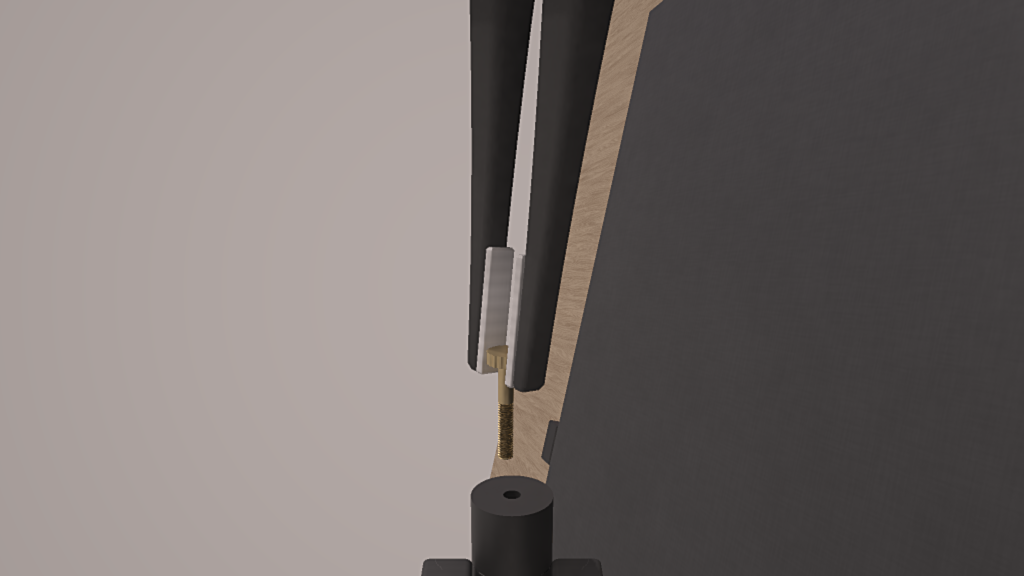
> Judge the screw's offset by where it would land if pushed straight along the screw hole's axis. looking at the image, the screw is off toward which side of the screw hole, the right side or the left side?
the left side

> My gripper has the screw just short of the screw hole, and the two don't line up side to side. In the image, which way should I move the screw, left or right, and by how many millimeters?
Right, 1.2 mm

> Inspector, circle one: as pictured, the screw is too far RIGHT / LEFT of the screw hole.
Left

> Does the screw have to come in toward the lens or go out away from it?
out

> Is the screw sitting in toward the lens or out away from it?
in
